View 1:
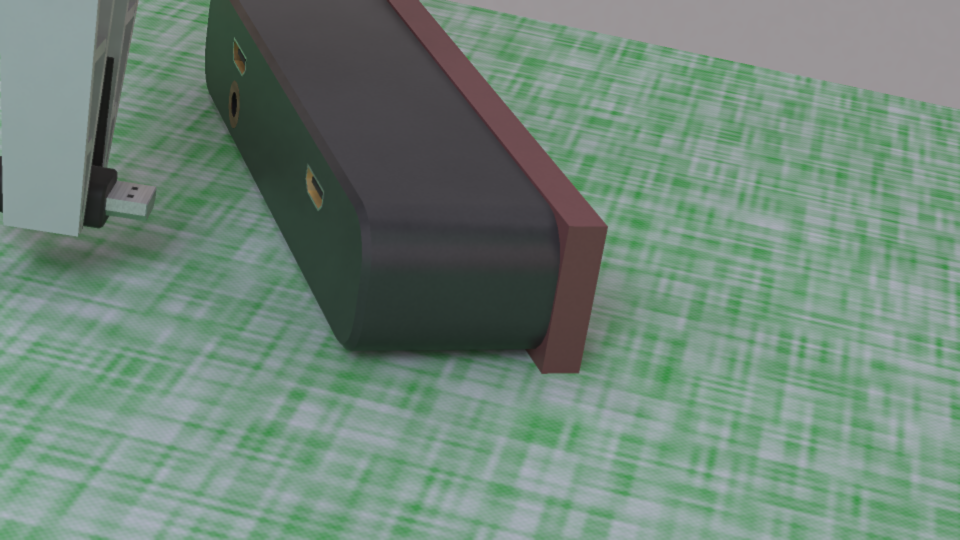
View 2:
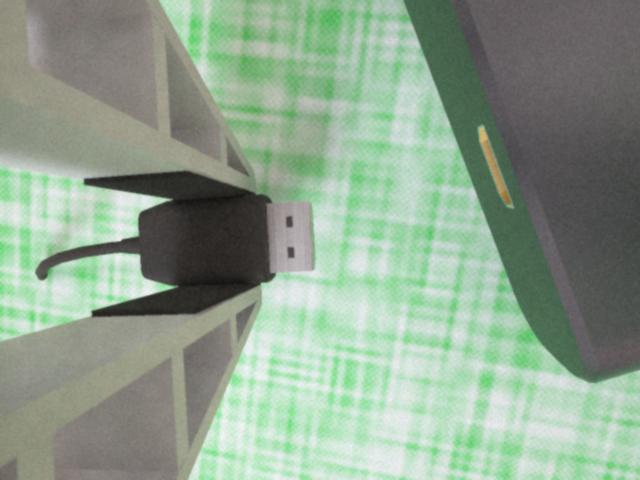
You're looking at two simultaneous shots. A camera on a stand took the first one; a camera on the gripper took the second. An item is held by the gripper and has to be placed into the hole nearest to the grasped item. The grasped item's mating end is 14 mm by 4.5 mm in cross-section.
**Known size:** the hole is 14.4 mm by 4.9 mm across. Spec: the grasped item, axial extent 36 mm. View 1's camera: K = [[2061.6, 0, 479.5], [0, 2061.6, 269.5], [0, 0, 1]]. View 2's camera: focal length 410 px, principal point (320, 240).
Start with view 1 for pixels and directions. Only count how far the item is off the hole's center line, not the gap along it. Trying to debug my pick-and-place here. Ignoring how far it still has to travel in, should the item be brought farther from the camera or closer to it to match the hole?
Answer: Closer
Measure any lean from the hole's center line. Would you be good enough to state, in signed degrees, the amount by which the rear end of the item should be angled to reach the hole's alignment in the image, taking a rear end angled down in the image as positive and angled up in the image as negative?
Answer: +8°
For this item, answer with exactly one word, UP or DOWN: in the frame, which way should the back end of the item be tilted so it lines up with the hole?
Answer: DOWN
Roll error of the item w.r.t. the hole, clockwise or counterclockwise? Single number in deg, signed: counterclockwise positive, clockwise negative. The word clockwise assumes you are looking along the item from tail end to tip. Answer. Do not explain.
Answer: 7
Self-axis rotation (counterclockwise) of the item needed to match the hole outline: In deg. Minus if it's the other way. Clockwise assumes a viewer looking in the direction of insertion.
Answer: -7
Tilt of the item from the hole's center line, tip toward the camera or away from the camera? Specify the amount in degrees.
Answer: 17 deg toward
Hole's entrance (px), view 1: (314, 189)
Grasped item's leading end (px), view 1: (151, 205)
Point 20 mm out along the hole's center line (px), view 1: (225, 187)
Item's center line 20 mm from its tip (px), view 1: (59, 191)
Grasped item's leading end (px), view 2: (313, 235)
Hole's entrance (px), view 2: (494, 167)
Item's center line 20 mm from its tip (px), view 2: (219, 240)
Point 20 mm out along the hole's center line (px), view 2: (388, 209)
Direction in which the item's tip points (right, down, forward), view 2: [0.99, -0.05, -0.13]
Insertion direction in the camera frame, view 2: [0.92, -0.36, -0.17]
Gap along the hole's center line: 36 mm
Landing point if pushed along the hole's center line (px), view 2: (486, 166)
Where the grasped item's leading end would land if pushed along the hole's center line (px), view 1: (311, 207)
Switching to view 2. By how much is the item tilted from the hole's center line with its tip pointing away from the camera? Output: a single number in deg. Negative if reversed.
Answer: 2
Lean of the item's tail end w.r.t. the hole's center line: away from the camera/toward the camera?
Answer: Toward
